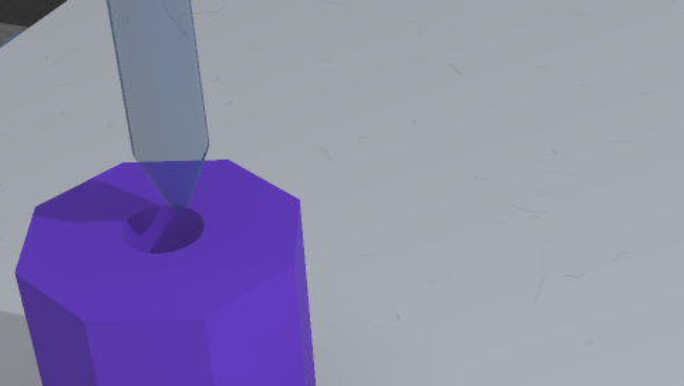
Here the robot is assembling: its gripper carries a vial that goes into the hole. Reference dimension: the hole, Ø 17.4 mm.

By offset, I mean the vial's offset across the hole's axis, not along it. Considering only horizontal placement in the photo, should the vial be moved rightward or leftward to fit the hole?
It should be moved leftward.
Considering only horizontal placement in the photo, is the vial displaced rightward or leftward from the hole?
It's displaced rightward.
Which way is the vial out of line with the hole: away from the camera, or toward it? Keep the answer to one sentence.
It is out of line away from the camera.
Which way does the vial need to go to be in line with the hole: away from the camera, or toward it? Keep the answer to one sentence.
It needs to go toward the camera.
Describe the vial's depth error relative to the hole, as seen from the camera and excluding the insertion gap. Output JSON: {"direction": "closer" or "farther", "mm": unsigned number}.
{"direction": "farther", "mm": 3}
